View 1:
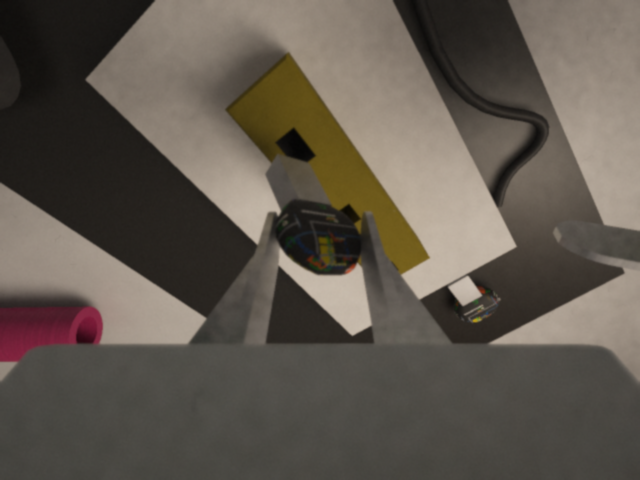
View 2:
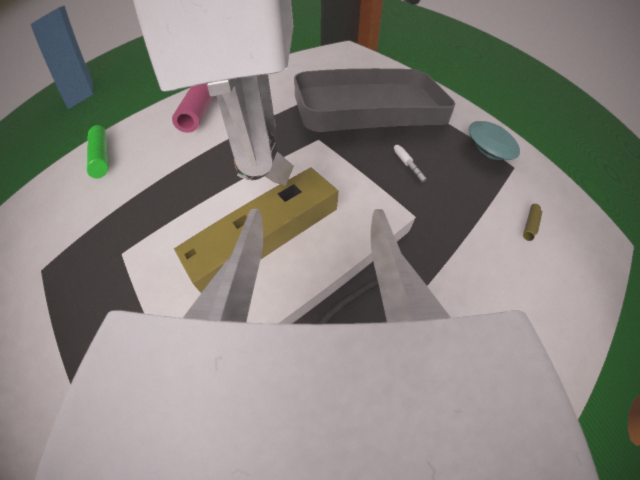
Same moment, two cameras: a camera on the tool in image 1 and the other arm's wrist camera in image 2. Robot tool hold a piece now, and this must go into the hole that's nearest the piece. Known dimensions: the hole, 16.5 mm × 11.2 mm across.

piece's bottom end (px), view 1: x=287, y=167
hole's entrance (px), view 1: x=295, y=149
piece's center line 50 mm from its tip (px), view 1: x=334, y=264
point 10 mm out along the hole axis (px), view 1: x=295, y=155
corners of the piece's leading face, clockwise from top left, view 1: x=277, y=153, x=307, y=162, x=295, y=180, x=265, y=173
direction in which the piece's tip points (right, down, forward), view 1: [-0.38, -0.78, 0.50]
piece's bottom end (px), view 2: x=284, y=174
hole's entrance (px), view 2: x=289, y=192
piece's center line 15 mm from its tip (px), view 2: x=273, y=166
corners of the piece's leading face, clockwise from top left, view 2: x=282, y=163, x=293, y=166, x=285, y=185, x=274, y=182
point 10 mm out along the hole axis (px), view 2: x=288, y=183
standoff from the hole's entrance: 16.4 mm
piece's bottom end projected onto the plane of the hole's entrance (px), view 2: x=285, y=189
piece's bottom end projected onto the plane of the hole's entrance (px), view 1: x=288, y=155
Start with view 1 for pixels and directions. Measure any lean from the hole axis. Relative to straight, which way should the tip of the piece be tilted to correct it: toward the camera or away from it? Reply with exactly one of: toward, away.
away
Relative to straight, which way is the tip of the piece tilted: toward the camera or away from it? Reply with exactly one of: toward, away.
toward
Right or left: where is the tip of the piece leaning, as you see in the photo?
left
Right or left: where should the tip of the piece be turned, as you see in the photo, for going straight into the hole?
right
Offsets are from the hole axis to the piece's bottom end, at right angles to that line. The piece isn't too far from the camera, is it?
Yes, it is.
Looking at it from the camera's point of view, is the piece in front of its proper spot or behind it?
behind
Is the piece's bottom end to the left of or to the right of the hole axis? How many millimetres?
left, 3.2 mm
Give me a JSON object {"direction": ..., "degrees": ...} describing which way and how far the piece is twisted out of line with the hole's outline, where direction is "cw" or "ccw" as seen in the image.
{"direction": "ccw", "degrees": 22.3}
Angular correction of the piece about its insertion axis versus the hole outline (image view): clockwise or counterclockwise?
clockwise
